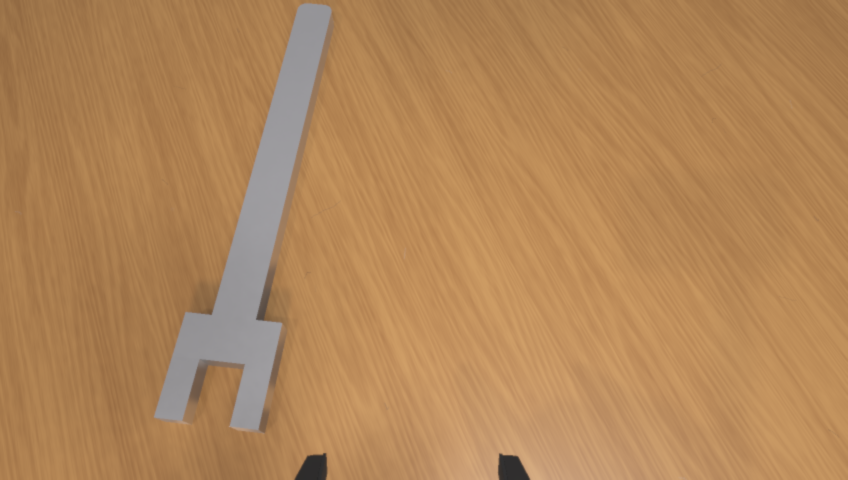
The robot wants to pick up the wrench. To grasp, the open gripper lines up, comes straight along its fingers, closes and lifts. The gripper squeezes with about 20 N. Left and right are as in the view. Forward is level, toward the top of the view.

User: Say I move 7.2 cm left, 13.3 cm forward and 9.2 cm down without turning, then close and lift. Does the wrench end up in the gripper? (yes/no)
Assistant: yes

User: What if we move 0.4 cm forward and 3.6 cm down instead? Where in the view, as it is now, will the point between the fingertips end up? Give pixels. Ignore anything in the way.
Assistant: (412, 459)

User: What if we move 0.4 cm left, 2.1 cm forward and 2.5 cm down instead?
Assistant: (400, 396)

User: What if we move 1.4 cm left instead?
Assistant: (357, 462)

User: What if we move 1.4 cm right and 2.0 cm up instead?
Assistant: (475, 455)

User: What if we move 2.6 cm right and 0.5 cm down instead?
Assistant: (513, 464)

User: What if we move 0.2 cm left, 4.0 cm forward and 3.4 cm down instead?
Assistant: (408, 341)

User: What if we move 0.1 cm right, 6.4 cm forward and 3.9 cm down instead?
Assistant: (417, 281)

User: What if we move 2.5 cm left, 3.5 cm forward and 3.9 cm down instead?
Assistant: (339, 362)
